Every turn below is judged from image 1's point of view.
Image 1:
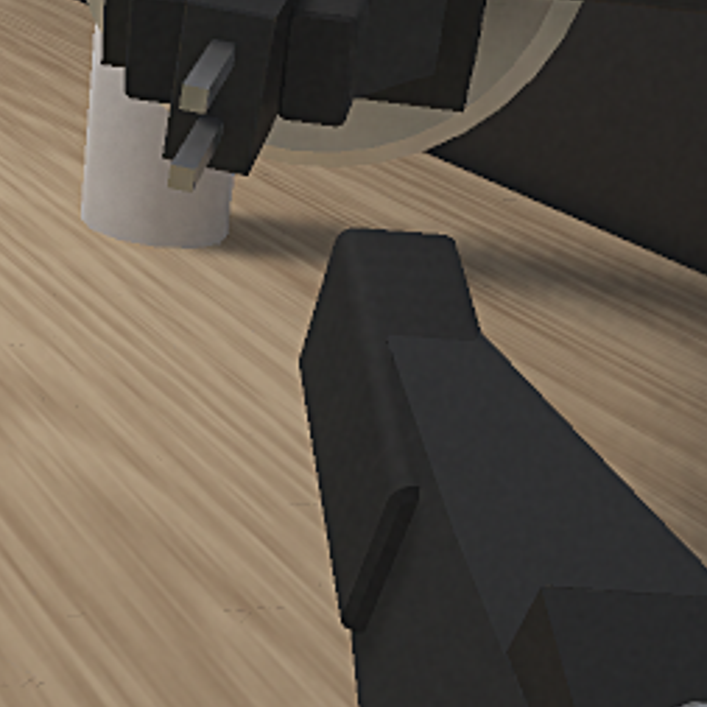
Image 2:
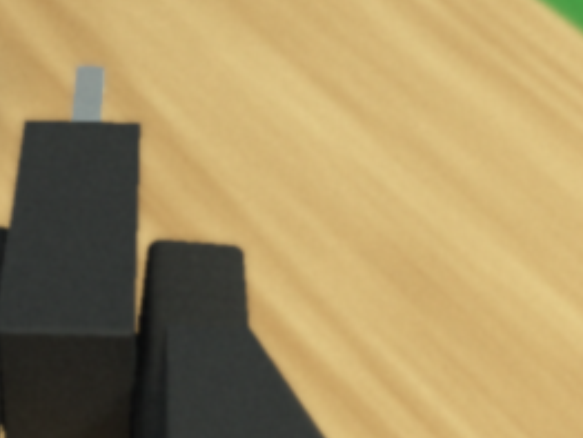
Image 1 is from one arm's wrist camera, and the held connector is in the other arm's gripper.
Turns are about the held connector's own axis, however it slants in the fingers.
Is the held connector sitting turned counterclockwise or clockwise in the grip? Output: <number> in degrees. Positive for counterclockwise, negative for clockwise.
-4
